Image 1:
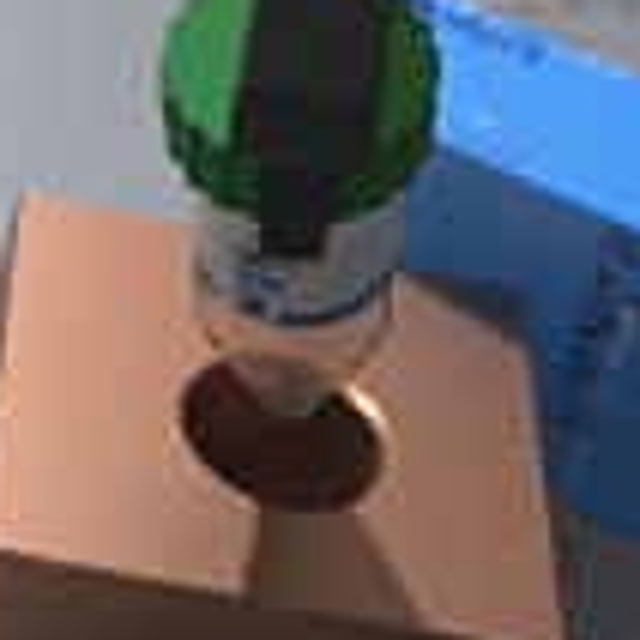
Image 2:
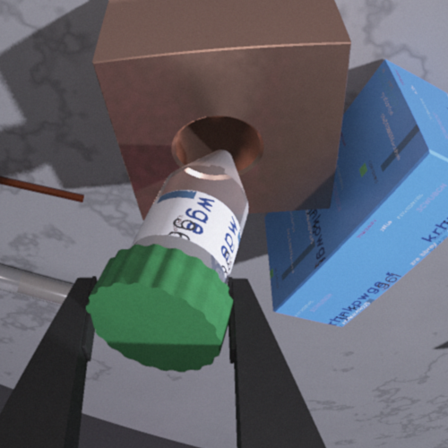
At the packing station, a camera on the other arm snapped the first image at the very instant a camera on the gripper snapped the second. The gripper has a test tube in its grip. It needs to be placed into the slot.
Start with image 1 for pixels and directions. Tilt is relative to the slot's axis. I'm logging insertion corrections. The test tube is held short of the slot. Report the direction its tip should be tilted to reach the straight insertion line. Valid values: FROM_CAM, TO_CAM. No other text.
TO_CAM
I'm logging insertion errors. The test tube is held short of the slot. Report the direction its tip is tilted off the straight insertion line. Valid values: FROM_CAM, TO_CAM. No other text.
FROM_CAM
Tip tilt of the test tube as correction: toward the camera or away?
As correction, the tip should be tilted 16.6° toward the camera.
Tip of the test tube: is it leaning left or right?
Right.
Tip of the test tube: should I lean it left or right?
Left.
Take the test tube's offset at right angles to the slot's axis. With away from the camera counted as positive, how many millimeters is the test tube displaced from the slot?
1.0 mm
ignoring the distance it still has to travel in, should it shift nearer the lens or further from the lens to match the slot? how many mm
nearer the lens, 1.0 mm
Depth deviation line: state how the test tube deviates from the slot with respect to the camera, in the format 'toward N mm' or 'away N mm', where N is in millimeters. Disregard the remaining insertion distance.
away 1.0 mm
